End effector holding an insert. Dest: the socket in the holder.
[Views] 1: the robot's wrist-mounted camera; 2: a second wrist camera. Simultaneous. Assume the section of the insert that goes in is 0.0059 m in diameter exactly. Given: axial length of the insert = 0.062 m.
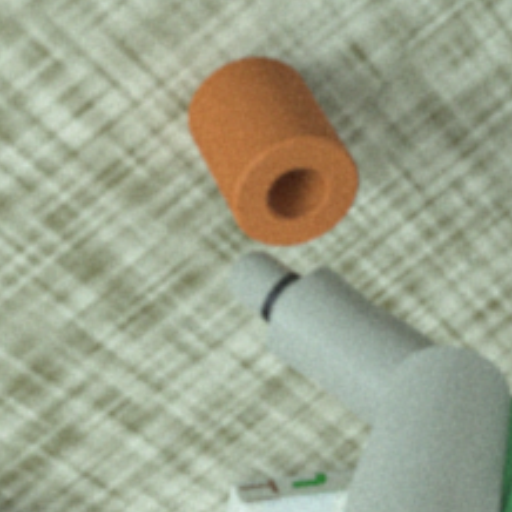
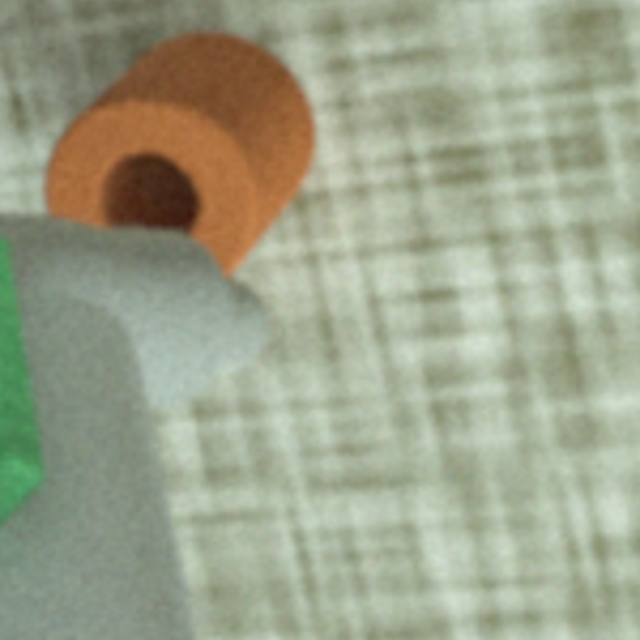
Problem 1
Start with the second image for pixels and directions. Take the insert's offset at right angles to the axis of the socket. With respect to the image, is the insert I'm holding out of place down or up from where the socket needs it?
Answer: down
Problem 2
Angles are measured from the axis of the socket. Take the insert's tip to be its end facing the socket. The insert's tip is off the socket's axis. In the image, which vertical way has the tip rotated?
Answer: Down
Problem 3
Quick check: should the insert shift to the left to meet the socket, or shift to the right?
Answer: It should shift to the left.
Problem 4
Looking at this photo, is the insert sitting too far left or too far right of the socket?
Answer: It's sitting too far right.
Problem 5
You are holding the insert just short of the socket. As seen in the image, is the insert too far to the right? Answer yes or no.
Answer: Yes
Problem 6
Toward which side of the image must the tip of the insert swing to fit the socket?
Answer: Left
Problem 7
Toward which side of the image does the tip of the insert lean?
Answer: Right
